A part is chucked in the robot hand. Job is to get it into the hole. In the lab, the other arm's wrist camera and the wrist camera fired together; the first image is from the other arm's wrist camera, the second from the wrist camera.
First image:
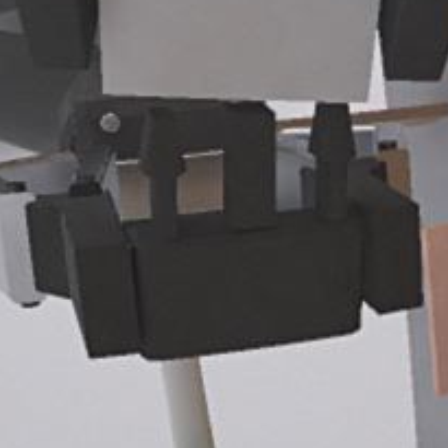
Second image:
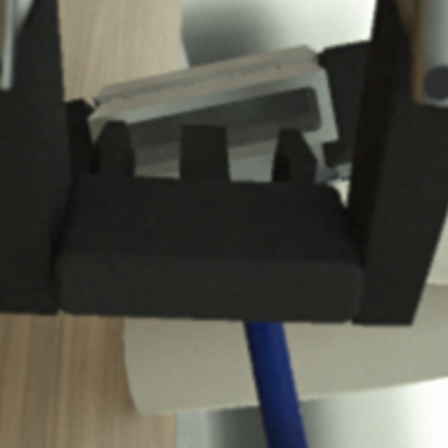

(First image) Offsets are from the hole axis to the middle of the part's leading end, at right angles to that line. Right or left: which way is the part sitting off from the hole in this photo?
right

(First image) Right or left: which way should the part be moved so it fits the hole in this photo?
left

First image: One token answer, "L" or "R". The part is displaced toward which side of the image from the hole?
R

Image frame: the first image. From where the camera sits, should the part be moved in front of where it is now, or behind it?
behind

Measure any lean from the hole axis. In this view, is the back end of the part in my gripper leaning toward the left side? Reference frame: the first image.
No

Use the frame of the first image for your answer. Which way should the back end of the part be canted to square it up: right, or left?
It should be canted left.

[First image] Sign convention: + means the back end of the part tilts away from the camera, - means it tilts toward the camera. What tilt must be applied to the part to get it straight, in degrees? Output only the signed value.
+17.2

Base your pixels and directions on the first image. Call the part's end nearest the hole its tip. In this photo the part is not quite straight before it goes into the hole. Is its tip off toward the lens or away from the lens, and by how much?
Away from the lens, 17.2°

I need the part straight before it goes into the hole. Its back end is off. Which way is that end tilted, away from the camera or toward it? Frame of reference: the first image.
Toward the camera.
